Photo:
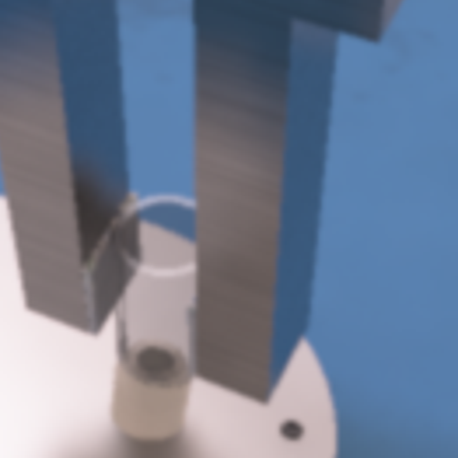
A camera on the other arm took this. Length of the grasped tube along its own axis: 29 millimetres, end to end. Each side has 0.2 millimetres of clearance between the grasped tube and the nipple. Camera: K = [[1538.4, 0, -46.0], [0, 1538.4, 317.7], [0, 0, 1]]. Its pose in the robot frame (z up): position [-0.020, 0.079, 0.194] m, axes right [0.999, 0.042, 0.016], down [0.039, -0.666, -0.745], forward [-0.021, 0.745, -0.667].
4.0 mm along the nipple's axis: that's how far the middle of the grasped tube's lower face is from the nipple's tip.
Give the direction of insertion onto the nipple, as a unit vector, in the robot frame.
[0.00, 0.00, -1.00]

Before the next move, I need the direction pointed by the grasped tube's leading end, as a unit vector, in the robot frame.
[0.10, 0.18, -0.98]

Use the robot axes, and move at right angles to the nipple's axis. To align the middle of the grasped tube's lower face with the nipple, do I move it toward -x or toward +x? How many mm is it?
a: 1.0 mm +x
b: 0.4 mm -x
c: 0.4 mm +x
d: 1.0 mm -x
d

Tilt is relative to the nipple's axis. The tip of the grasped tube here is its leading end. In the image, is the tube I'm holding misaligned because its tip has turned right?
Yes

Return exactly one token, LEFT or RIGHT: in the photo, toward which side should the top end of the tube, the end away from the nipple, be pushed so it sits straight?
RIGHT

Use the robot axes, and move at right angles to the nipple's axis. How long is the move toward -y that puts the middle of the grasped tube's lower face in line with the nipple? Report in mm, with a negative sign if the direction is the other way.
-1.7

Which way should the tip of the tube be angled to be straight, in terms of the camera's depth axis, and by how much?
Toward the camera, 11°

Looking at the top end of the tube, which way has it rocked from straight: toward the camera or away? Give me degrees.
Toward the camera, 11°

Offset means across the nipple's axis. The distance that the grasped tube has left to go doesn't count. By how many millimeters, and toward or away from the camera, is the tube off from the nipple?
1.5 mm toward the camera.

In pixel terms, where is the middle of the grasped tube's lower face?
(164, 349)

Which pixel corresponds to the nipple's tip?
(155, 359)

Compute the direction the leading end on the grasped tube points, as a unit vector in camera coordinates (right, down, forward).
[0.10, 0.61, 0.78]

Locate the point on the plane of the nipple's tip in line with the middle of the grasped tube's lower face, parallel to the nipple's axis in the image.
(161, 366)
